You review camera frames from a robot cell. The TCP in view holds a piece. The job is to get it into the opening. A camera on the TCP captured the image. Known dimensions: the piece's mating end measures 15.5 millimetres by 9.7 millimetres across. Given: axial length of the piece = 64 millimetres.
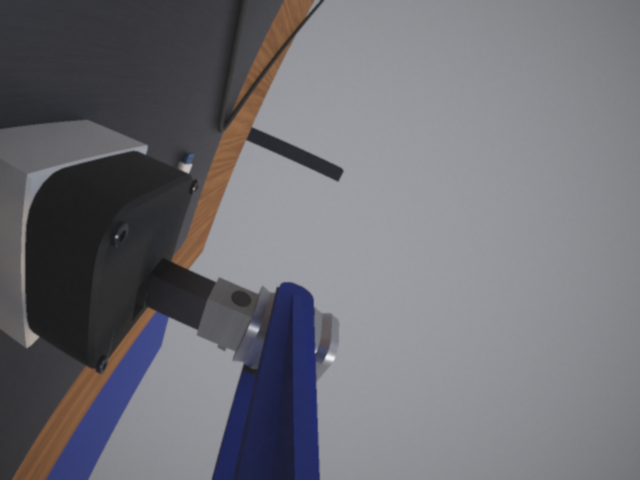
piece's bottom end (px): (153, 281)
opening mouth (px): (141, 297)
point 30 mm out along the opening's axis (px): (217, 333)
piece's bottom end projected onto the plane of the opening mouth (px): (146, 278)
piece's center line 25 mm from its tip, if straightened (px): (218, 311)

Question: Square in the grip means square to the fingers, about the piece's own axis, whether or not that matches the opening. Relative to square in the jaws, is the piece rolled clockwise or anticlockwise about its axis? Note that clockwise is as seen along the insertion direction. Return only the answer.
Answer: anticlockwise

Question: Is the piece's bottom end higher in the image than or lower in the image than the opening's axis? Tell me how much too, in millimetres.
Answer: 6.9 mm higher

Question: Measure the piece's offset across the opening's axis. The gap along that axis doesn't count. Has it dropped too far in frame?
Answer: No

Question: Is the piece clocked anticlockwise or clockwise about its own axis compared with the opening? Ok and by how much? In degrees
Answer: 11° anticlockwise

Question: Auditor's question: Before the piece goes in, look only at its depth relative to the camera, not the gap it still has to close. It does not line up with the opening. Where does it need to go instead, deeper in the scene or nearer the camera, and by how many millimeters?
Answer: Deeper in the scene, 3.7 mm

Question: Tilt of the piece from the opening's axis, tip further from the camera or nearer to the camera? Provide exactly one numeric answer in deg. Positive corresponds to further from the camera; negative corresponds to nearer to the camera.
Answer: 0
